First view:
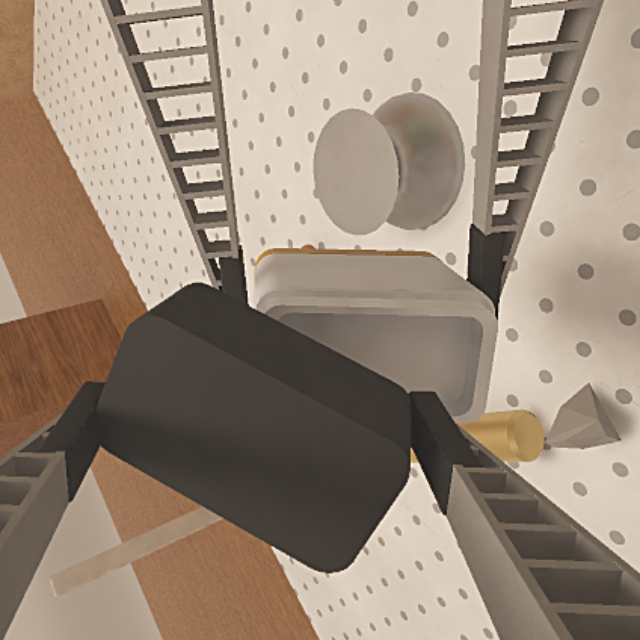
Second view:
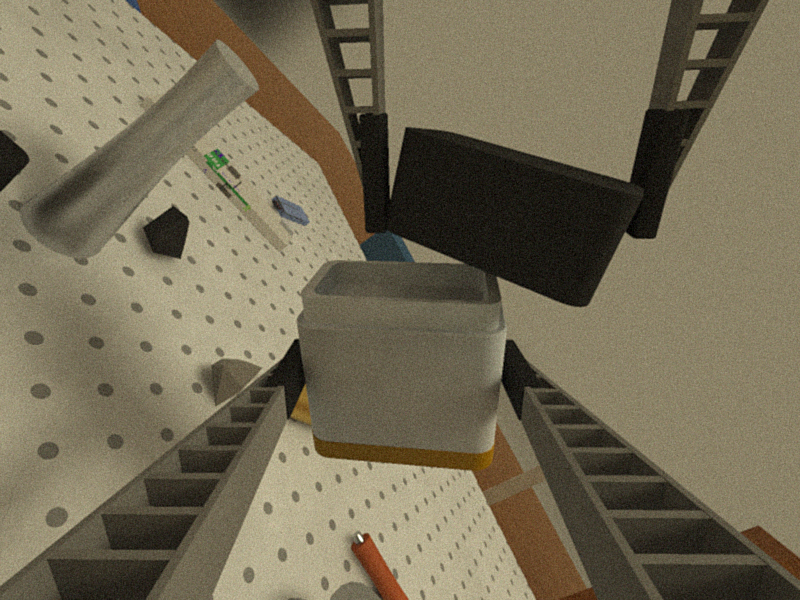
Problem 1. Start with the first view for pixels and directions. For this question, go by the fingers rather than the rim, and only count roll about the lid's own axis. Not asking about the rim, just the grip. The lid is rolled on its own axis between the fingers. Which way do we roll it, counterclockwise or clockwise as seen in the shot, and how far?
Counterclockwise, 23.3°
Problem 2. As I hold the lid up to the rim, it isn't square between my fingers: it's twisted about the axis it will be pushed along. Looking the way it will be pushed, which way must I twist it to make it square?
Counterclockwise
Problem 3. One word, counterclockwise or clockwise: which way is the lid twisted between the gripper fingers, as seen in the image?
clockwise
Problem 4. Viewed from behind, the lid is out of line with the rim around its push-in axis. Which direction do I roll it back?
Counterclockwise
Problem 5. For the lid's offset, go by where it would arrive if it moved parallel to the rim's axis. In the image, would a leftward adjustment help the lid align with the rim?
No
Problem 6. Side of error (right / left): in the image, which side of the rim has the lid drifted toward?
Left
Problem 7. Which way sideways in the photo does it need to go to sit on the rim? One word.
right
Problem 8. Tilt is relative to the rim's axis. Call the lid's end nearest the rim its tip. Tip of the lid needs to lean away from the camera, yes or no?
No
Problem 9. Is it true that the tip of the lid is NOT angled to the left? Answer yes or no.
yes
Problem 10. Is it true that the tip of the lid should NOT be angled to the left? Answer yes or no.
no
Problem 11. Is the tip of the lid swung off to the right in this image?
Yes.
